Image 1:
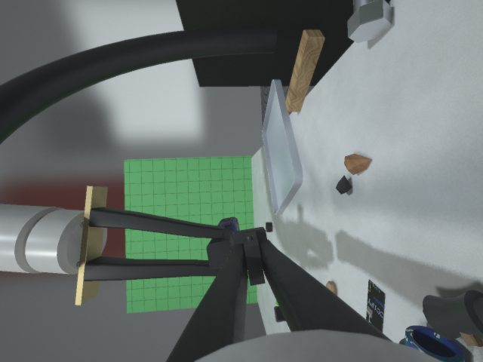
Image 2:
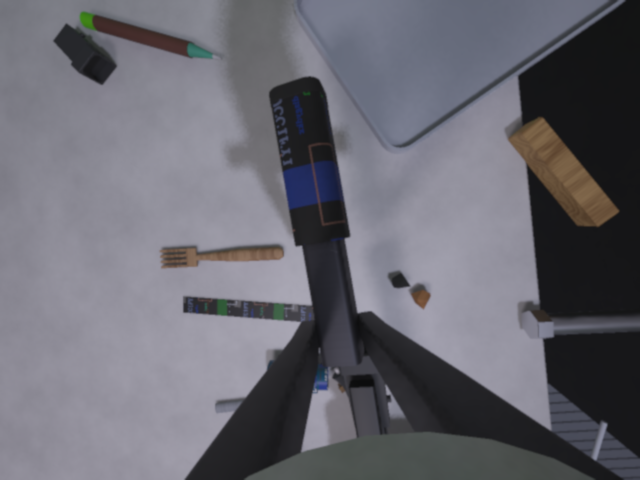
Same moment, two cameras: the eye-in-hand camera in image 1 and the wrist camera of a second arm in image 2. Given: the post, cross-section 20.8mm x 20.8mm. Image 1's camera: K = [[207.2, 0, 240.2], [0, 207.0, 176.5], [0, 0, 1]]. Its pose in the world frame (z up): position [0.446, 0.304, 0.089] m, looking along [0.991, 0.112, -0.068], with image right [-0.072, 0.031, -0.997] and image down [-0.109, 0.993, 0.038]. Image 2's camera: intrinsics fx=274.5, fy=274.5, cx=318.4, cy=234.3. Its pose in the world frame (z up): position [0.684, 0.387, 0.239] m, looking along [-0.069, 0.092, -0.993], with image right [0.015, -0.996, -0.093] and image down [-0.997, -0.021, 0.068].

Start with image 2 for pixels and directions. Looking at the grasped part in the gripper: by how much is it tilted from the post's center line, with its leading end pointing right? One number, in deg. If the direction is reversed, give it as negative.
0

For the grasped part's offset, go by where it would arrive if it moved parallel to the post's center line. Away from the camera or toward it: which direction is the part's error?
Away from the camera.

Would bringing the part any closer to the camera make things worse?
No

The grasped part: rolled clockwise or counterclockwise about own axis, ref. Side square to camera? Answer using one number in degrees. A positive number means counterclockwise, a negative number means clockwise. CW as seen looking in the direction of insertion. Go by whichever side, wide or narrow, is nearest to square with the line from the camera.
+8

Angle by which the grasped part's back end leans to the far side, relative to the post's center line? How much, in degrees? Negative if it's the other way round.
0

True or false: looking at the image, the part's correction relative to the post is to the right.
False

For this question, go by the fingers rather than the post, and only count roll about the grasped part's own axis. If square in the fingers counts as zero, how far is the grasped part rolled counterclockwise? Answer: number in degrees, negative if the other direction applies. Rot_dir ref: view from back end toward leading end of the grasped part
0

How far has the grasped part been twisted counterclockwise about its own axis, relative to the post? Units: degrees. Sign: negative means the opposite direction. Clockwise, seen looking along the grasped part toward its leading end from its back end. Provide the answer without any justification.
-2
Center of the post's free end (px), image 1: (220, 254)
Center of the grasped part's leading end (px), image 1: (250, 244)
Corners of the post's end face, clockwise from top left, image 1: (205, 244), (230, 239), (234, 265), (210, 270)
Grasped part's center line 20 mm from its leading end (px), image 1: (252, 252)
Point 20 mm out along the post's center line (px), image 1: (217, 262)
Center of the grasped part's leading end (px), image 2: (359, 347)
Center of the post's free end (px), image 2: (343, 356)
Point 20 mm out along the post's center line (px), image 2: (350, 394)
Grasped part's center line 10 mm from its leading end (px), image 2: (362, 363)
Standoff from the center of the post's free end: 6 mm
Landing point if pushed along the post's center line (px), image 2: (357, 337)
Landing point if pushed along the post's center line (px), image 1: (250, 243)
